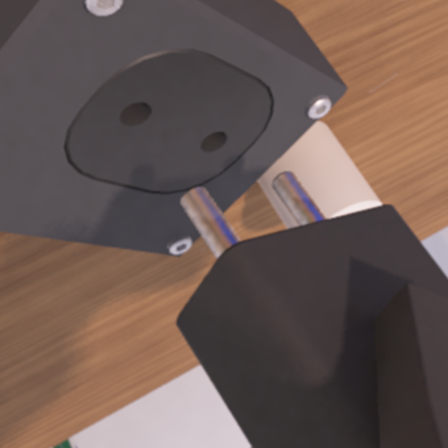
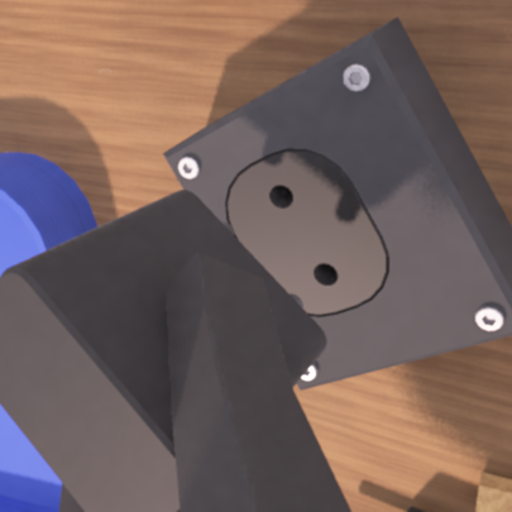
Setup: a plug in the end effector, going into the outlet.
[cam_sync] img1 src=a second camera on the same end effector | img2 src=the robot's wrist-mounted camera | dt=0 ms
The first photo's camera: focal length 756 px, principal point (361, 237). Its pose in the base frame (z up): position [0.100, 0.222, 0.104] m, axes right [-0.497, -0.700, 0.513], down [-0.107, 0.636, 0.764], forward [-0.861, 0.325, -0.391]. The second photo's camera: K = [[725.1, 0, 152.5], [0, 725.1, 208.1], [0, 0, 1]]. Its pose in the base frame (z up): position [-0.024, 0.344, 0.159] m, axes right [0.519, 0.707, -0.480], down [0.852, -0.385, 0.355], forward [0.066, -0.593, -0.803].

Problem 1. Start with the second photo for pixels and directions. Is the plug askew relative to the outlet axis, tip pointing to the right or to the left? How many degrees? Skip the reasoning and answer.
Right, 4 degrees
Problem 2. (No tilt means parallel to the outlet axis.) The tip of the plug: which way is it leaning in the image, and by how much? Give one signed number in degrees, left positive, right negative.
-4°
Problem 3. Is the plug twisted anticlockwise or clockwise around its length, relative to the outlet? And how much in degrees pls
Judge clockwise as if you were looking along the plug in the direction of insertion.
Anticlockwise, 20 degrees
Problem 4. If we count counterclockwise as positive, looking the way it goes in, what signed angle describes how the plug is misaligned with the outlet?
20°
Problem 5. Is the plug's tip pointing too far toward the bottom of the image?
Yes
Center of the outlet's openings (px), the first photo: (177, 129)
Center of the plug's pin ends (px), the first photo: (238, 185)
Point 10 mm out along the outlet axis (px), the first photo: (203, 172)
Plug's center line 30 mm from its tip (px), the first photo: (343, 336)
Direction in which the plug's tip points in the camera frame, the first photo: [-0.57, -0.77, 0.29]
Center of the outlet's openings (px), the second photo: (303, 235)
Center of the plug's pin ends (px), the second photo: (259, 266)
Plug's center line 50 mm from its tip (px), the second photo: (108, 380)
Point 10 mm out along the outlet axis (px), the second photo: (287, 255)
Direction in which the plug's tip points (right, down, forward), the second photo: [0.54, -0.25, 0.81]
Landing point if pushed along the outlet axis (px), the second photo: (285, 235)
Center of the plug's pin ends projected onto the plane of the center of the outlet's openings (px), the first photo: (197, 116)
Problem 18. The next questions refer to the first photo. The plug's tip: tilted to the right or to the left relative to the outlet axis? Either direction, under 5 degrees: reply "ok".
ok
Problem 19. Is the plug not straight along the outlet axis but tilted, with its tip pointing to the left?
Yes
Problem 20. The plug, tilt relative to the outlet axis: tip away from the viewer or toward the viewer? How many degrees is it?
Toward, 6 degrees
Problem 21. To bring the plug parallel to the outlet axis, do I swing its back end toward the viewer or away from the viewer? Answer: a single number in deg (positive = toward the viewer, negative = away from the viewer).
6
